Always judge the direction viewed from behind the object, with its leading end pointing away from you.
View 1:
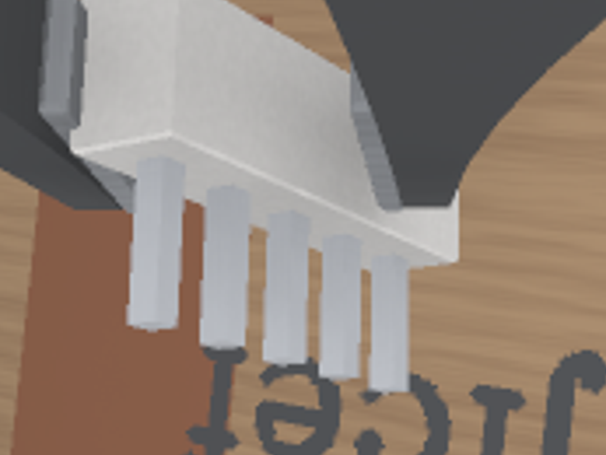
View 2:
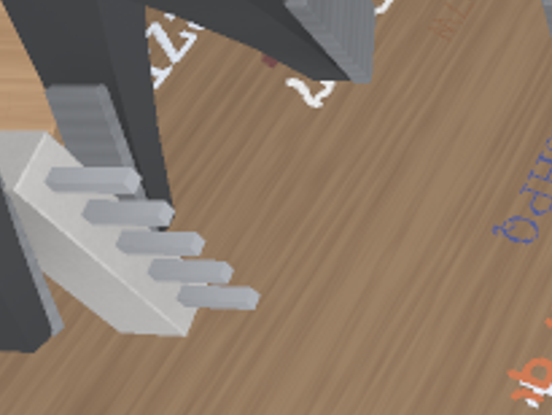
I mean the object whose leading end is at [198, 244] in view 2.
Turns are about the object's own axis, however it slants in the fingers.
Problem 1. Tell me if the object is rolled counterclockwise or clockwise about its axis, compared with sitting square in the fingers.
Clockwise
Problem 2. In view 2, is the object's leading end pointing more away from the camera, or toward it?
Toward
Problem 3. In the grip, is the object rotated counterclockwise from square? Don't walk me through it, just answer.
No
